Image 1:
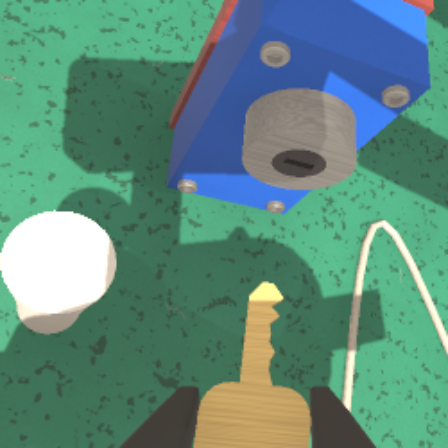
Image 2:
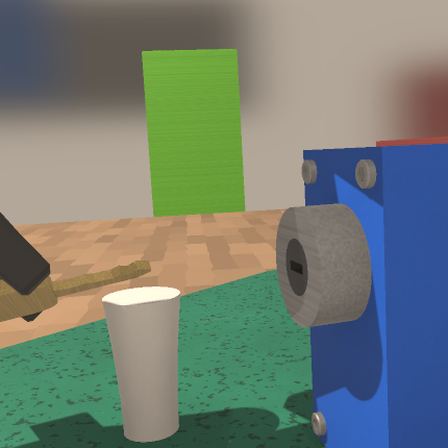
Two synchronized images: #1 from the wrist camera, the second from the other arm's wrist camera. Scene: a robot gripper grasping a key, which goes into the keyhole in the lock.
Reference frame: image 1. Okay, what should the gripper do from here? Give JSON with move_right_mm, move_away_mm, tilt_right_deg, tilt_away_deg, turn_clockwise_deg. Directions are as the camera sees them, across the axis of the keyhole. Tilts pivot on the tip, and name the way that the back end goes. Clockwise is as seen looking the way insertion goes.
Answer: {"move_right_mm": 5.6, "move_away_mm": 5.2, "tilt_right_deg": 3, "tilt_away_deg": -7, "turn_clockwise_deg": 25}
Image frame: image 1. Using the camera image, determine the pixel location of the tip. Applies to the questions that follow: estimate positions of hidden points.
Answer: (268, 283)
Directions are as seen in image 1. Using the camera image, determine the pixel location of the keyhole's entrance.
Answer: (299, 163)
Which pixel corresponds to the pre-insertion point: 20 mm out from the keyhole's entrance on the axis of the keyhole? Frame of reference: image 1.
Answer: (296, 240)
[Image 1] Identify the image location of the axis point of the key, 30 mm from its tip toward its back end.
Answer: (252, 435)
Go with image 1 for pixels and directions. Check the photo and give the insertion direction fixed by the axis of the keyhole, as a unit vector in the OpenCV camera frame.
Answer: [0.04, -0.92, 0.39]
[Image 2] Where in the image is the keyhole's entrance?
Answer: (296, 267)
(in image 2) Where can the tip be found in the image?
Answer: (149, 266)
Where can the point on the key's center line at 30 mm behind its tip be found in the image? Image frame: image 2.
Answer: (5, 301)
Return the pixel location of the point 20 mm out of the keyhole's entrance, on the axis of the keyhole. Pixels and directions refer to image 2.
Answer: (210, 277)
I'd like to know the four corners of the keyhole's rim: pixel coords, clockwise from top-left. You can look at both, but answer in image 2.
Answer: (290, 259), (302, 264), (303, 275), (290, 269)
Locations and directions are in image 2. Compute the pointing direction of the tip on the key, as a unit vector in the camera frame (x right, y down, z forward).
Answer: [0.92, -0.22, 0.31]
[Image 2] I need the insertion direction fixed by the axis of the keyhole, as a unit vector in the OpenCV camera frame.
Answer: [0.94, -0.09, 0.32]
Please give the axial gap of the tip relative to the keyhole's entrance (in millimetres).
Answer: 32.0 mm
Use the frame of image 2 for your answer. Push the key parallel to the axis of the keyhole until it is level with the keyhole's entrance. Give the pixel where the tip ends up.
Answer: (284, 251)
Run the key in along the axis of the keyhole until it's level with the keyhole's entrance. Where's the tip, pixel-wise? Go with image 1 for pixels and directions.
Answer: (275, 151)
